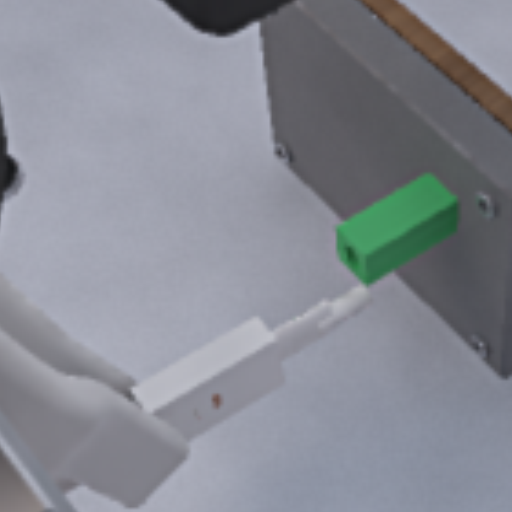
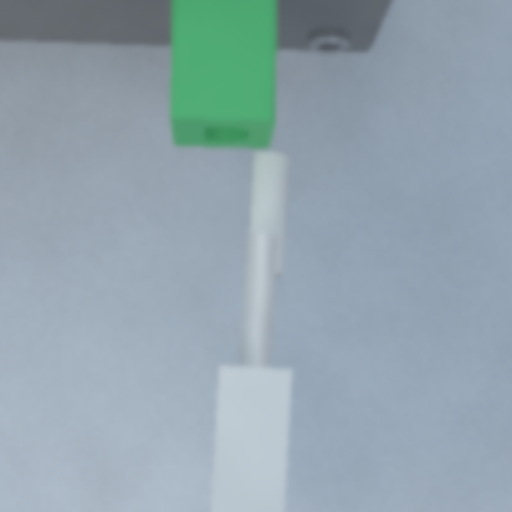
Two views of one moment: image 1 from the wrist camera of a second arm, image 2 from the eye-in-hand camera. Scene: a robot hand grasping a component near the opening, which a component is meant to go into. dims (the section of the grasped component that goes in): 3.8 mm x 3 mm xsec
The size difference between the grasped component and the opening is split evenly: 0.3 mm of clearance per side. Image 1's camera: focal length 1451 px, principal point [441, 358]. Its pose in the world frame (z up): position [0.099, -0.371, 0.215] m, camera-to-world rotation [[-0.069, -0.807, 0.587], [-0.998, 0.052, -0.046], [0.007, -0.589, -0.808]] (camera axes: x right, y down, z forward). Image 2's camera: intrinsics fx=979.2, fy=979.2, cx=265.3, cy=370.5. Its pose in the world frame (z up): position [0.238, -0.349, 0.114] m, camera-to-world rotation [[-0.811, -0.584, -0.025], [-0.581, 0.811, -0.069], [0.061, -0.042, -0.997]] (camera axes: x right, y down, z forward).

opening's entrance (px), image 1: [351, 257]
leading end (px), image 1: [366, 294]
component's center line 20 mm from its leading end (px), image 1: [262, 355]
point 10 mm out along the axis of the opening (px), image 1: [300, 287]
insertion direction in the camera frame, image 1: [0.78, -0.50, 0.37]
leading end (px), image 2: [267, 156]
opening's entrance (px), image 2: [222, 134]
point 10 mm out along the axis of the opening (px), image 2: [220, 258]
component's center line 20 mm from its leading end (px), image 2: [253, 389]
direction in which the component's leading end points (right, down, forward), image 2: [0.06, -1.00, 0.01]
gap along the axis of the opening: 0.2 mm
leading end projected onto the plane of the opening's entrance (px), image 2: [267, 153]
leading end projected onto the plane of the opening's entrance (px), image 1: [367, 293]
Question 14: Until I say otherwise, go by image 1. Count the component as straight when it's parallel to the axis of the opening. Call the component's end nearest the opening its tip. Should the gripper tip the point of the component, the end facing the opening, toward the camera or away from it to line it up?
Away from it
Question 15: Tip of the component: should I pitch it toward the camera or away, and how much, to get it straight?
Away, 3°
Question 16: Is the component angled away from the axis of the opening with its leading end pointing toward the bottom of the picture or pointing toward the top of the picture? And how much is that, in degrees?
1° down
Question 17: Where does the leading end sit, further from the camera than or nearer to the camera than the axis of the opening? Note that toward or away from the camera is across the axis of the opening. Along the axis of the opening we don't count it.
further
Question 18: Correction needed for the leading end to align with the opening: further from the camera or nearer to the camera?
nearer
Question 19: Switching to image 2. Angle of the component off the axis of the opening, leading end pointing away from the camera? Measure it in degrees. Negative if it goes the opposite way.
-2
